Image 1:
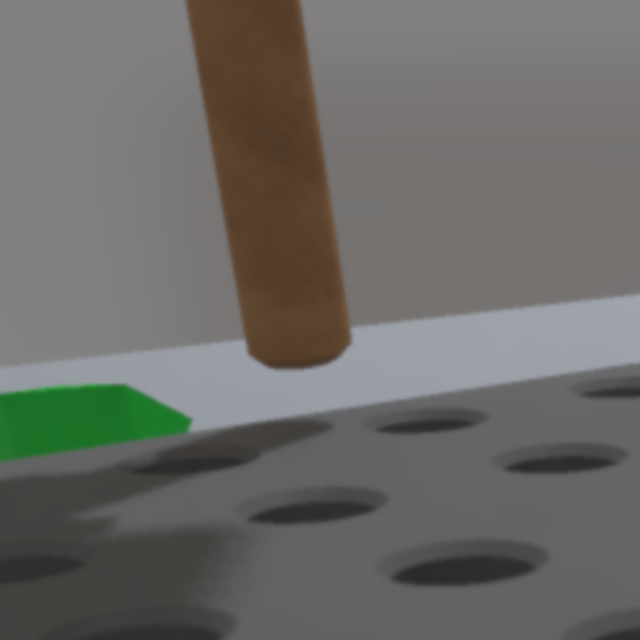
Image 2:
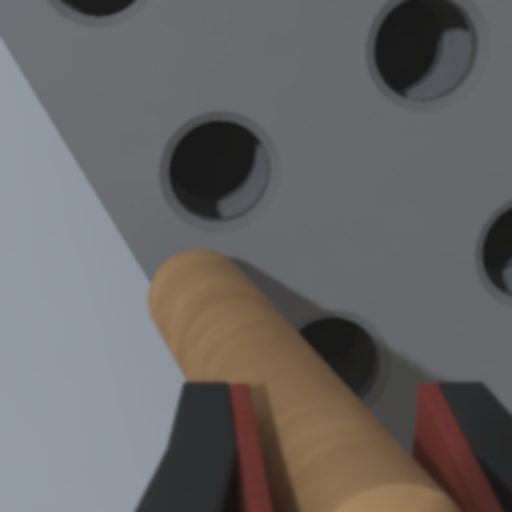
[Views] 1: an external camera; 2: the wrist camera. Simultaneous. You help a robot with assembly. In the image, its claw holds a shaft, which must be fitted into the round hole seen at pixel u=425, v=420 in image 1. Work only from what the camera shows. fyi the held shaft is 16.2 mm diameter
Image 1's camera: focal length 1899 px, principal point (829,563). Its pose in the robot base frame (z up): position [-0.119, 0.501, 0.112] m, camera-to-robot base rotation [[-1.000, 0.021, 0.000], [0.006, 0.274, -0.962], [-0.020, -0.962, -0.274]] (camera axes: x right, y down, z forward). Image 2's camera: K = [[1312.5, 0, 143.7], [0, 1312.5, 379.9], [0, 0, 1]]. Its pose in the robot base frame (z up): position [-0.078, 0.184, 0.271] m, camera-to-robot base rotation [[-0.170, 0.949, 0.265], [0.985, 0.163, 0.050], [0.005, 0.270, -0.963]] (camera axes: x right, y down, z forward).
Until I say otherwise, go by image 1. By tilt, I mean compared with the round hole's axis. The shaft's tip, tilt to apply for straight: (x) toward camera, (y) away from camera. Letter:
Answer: x

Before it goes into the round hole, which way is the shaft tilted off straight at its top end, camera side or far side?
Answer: Camera side

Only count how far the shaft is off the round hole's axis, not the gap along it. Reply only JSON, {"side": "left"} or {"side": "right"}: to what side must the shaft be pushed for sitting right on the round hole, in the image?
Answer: {"side": "right"}

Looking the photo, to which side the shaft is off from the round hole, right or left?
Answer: Left

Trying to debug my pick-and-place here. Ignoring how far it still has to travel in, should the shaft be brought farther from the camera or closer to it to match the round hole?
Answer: Closer

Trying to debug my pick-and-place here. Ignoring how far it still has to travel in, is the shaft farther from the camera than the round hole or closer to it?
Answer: Farther

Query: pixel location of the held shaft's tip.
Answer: (302,358)

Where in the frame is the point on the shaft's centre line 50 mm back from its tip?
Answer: (249,36)

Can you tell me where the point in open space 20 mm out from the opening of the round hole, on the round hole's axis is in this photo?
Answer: (415,295)

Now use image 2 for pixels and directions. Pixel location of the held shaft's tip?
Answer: (195,295)

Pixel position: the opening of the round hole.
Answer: (220,172)

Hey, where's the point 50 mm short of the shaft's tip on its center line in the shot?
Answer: (267,394)

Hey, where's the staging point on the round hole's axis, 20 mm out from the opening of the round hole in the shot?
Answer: (227,188)

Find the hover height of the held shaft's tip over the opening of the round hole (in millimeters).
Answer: 10.3 mm

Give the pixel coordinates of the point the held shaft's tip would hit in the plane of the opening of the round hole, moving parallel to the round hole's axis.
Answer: (192,282)

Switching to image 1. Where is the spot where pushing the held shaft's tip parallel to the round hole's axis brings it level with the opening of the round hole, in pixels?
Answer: (308,421)

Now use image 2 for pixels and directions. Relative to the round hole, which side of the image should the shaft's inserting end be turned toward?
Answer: Right
